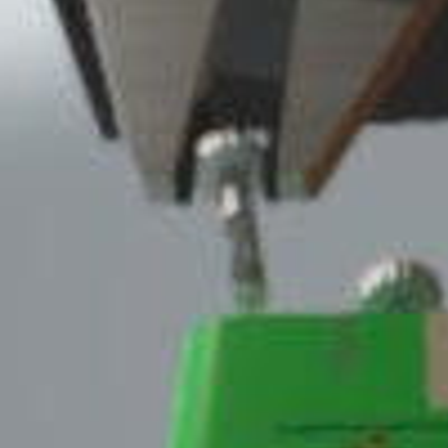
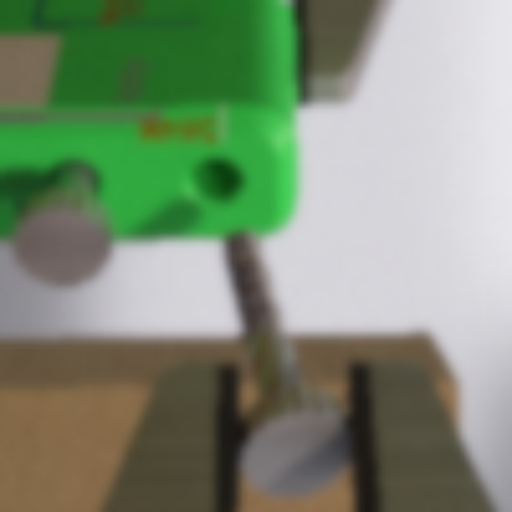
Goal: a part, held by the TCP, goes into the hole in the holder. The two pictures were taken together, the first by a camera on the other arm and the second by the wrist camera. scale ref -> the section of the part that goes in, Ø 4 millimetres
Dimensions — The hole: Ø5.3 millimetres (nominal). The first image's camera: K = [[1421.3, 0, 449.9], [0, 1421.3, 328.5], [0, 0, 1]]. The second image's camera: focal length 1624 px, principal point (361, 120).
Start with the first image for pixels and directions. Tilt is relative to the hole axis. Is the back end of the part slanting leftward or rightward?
It slants leftward.
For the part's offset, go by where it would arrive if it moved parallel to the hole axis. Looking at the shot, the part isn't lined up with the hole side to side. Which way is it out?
Left
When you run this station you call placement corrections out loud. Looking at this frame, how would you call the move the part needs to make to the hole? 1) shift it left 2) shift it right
2
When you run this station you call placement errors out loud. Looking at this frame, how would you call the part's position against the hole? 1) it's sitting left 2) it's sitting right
1
